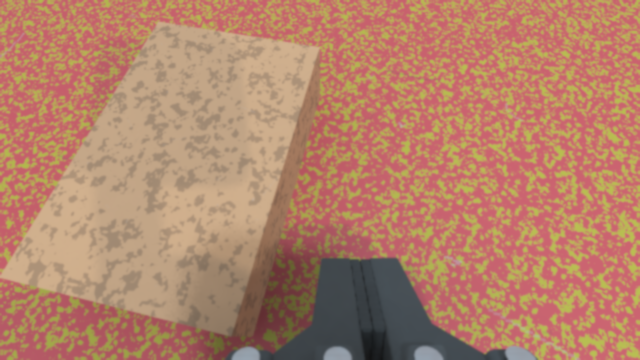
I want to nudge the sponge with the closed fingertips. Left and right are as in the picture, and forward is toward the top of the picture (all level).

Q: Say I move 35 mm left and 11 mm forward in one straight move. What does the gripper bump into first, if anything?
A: The sponge

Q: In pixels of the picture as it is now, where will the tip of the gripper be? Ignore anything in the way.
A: (233, 242)

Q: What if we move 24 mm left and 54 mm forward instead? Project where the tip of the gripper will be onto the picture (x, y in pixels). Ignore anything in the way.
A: (278, 115)

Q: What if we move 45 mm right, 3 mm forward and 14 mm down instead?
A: (499, 277)
